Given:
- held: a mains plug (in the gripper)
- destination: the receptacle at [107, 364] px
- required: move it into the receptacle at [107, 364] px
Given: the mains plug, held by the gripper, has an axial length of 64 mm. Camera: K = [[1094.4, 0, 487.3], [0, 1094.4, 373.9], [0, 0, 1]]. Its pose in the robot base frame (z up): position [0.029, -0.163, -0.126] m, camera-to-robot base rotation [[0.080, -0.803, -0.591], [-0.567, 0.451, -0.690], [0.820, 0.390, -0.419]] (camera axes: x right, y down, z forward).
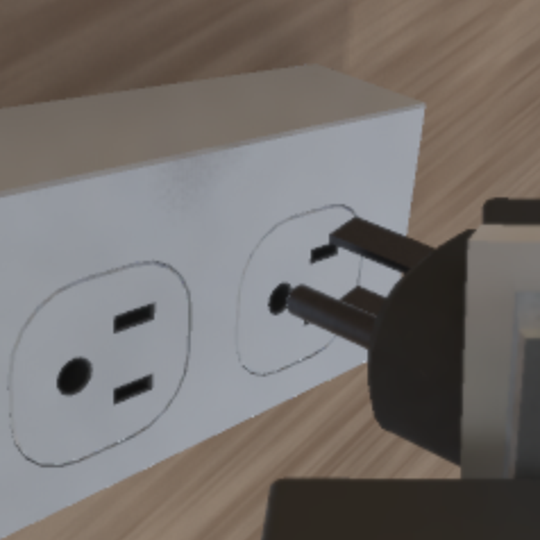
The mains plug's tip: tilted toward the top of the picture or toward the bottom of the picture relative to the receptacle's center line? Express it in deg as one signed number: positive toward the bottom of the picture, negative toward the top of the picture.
1
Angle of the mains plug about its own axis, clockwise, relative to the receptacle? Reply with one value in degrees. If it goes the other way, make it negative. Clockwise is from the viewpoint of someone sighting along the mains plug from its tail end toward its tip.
-13
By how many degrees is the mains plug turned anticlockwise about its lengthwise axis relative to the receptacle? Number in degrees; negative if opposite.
13
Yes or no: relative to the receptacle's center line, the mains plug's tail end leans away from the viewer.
Yes
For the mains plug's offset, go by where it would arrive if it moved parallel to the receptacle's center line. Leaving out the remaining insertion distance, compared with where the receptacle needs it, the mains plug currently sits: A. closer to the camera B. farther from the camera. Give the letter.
B
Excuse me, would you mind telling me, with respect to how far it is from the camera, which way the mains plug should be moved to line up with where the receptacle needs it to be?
Nearer the camera
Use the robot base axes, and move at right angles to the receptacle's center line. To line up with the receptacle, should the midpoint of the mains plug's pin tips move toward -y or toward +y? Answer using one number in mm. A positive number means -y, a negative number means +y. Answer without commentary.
-22.2
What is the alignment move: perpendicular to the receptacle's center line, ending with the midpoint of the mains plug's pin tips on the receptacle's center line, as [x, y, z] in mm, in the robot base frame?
[-14.6, 22.2, 0.0]
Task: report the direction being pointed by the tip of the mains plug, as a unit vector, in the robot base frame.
[0.01, 0.04, -1.00]
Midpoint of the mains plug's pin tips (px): (320, 279)
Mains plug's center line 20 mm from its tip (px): (430, 327)
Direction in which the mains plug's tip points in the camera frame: [-0.84, -0.38, 0.38]
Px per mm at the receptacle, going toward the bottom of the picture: 6.6
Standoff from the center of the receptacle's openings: 23.4 mm
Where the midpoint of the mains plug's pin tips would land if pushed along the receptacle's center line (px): (208, 227)
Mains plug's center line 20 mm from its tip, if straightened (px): (427, 329)
